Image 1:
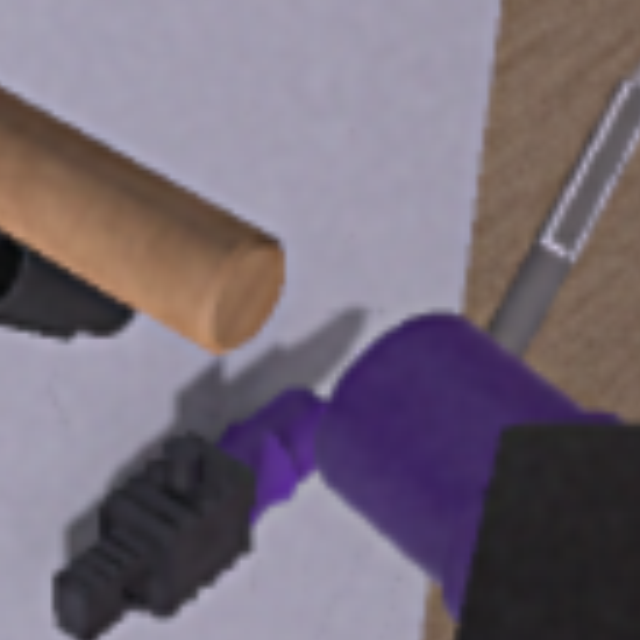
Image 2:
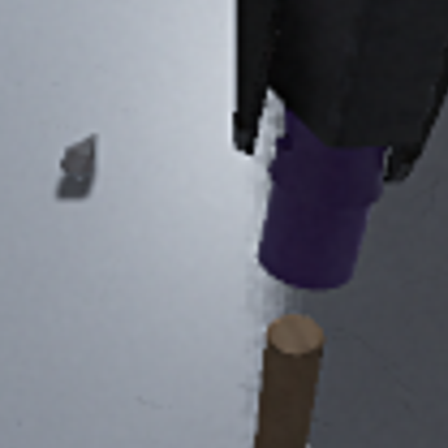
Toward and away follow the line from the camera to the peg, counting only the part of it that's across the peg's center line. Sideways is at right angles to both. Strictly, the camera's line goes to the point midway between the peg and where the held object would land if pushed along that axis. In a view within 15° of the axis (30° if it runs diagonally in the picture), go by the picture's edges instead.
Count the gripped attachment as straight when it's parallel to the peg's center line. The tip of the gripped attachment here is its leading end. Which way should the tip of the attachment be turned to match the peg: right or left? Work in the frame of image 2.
Right
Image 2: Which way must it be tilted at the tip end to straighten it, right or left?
right
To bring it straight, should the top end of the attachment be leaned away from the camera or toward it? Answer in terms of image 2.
Lean it 14.1 degrees toward the camera.
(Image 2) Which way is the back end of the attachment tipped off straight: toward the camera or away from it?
The back end is tipped away from the camera.
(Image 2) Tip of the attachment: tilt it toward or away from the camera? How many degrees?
Away, 14.1°
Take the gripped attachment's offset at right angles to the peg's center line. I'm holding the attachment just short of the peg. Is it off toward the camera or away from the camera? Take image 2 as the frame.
It's off away from the camera.
